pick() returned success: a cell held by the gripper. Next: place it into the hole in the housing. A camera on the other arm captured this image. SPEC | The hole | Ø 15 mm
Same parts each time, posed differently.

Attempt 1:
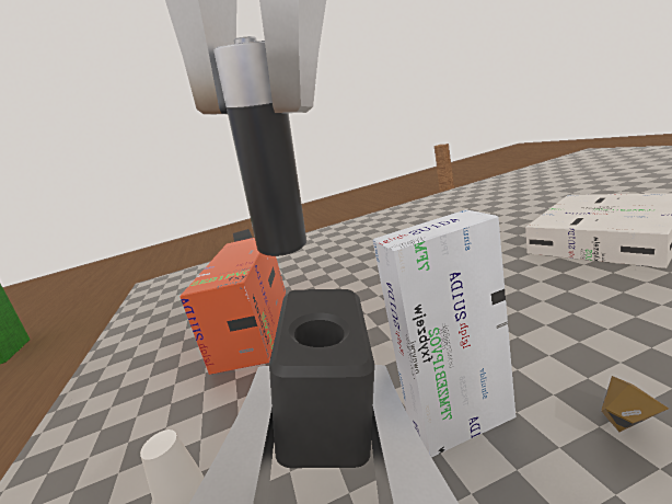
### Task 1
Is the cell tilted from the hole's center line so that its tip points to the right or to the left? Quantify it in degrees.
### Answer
6° right

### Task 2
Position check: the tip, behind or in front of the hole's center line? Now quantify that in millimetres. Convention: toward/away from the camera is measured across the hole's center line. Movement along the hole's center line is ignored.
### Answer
5 mm behind
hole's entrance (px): (319, 328)
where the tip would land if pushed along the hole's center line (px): (285, 321)
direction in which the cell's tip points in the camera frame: [0.11, 0.89, 0.45]

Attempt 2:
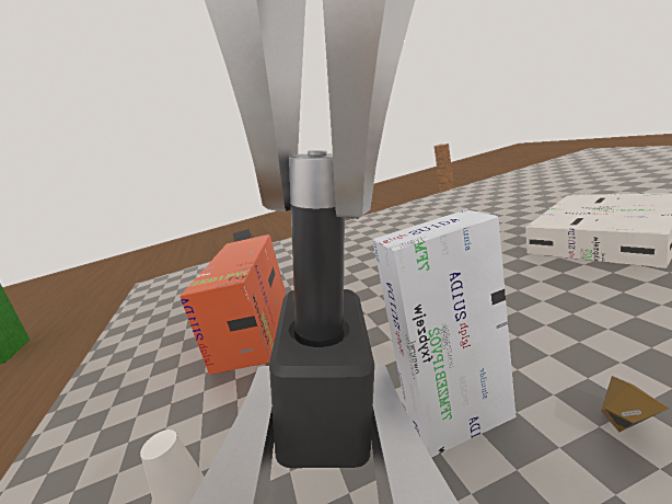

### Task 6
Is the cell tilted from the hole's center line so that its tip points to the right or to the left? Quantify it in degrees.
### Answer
0°

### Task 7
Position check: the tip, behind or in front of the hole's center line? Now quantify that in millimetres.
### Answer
0 mm
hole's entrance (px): (319, 328)
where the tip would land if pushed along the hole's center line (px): (319, 328)
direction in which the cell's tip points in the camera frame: [0.01, 0.95, 0.31]

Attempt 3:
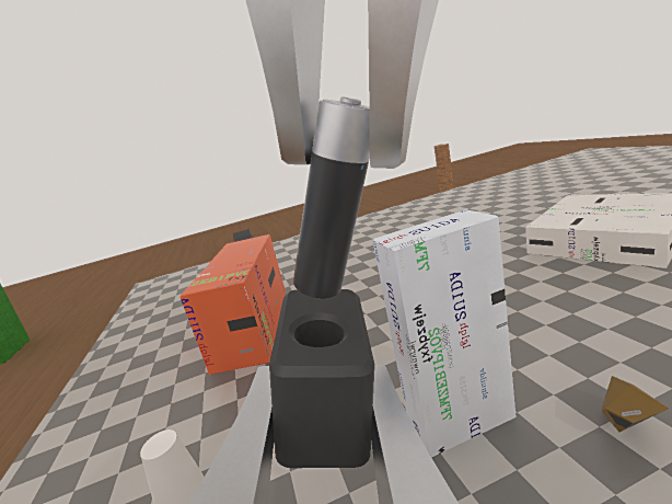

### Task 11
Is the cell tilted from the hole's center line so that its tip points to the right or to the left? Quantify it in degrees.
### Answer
9° left

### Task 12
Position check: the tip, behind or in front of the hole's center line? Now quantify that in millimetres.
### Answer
3 mm behind
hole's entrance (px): (319, 328)
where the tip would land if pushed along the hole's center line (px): (317, 323)
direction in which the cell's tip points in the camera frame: [-0.16, 0.90, 0.41]

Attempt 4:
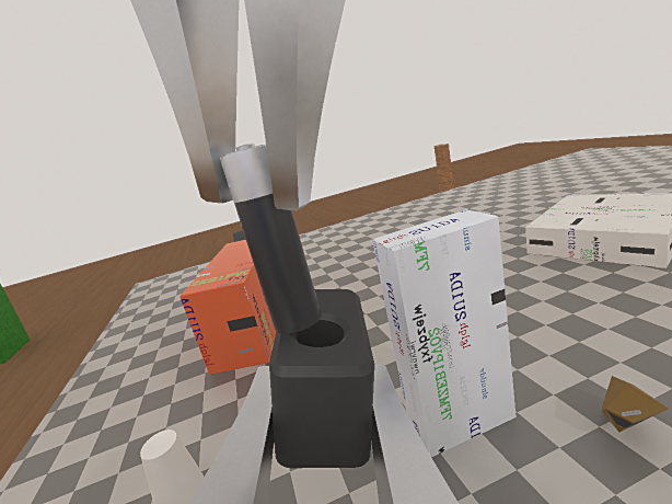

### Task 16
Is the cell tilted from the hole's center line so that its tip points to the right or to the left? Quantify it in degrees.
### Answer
14° right

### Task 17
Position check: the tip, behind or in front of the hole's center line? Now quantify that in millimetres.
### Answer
1 mm in front
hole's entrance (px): (319, 328)
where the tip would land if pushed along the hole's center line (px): (298, 330)
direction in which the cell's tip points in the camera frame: [0.25, 0.94, 0.22]

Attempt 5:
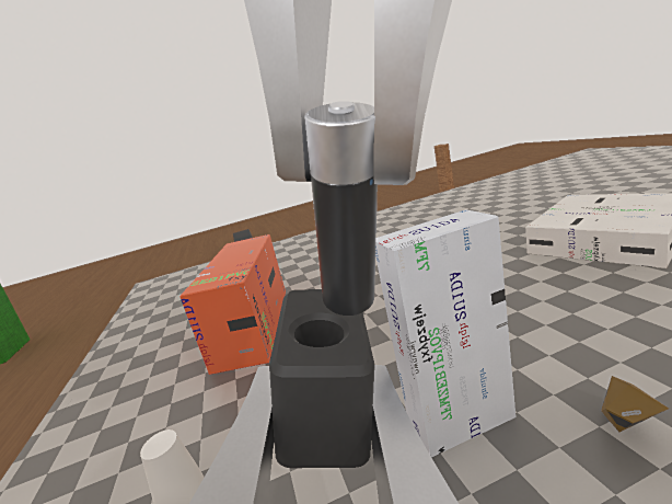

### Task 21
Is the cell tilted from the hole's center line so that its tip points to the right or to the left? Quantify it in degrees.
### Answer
3° right

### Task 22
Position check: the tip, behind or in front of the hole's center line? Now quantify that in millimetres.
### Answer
3 mm in front
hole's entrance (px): (319, 328)
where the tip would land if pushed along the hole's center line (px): (347, 335)
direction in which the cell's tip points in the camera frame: [0.07, 0.81, 0.58]

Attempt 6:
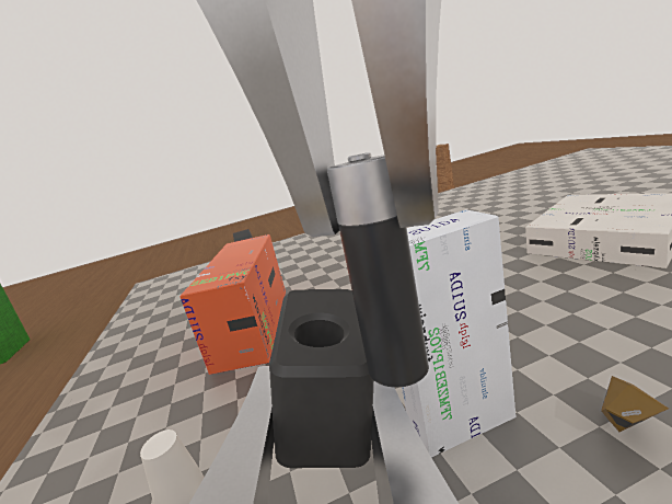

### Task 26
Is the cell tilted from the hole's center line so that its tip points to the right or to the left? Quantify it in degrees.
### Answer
12° right

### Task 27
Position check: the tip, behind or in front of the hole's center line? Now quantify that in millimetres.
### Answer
18 mm in front
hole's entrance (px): (319, 328)
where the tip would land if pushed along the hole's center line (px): (398, 374)
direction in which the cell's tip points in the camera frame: [0.21, 0.95, 0.23]

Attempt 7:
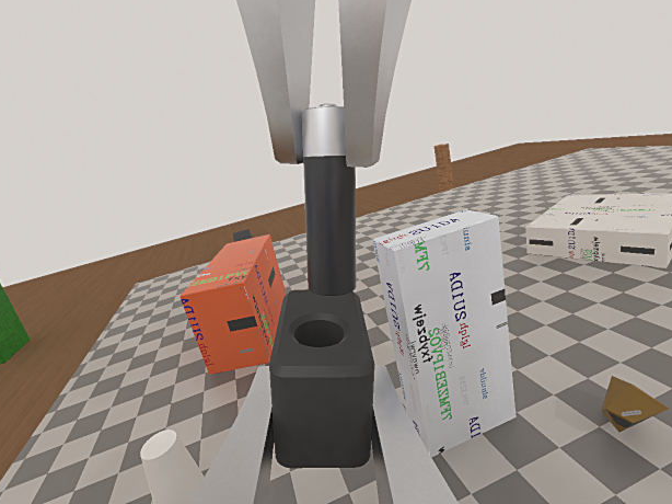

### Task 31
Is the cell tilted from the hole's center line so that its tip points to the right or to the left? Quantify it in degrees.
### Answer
1° right

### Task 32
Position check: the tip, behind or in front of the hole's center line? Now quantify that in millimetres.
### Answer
4 mm behind
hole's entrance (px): (319, 328)
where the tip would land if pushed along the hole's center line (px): (331, 321)
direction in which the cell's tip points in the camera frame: [0.03, 0.98, 0.21]

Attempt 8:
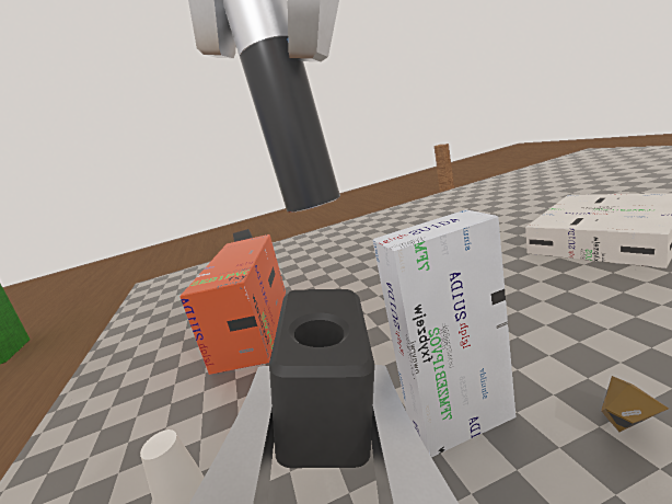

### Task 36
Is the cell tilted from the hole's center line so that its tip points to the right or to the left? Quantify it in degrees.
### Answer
15° right

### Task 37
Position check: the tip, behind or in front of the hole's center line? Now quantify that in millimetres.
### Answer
2 mm in front
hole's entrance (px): (319, 328)
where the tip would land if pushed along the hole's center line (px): (315, 332)
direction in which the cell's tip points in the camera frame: [0.28, 0.94, 0.19]
